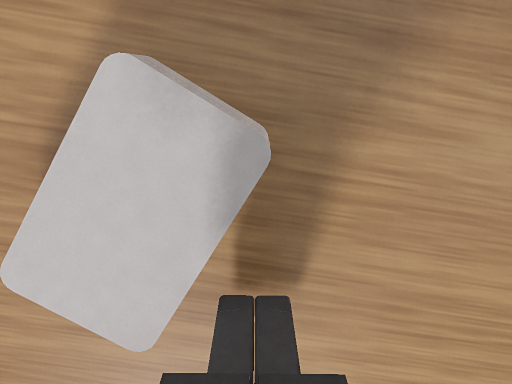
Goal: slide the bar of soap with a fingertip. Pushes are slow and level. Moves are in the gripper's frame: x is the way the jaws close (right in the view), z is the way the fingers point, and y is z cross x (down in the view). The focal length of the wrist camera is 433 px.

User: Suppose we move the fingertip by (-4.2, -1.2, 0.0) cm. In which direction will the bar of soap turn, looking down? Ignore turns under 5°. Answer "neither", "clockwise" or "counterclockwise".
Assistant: clockwise

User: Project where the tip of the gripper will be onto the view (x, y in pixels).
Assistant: (138, 291)

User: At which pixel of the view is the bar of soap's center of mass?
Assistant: (140, 204)

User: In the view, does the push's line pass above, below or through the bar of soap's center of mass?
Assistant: Below it
